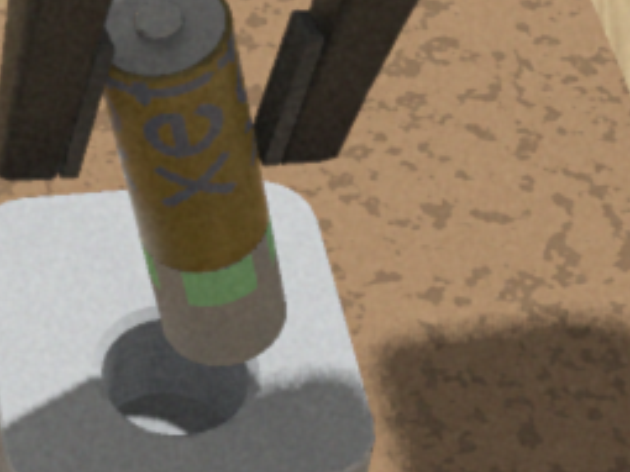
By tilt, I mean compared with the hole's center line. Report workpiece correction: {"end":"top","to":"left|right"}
{"end":"top","to":"right"}
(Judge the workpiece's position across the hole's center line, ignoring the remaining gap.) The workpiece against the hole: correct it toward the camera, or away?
toward the camera
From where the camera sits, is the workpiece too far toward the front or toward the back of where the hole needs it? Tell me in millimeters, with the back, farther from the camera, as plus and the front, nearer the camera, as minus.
+1.9 mm
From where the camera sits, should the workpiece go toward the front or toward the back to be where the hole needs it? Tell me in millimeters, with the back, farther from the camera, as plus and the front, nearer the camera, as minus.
-1.9 mm
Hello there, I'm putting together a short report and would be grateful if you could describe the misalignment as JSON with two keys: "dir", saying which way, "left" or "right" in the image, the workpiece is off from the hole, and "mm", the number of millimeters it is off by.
{"dir": "right", "mm": 4.8}
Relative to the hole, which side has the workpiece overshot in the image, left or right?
Right
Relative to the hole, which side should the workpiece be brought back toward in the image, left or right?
Left
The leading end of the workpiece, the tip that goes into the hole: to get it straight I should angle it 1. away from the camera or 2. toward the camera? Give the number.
2
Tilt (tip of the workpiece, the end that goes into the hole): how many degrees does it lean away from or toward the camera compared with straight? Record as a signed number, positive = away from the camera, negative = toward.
5.9°
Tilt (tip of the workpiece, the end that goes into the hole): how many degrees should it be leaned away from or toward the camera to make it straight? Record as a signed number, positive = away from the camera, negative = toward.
-5.9°
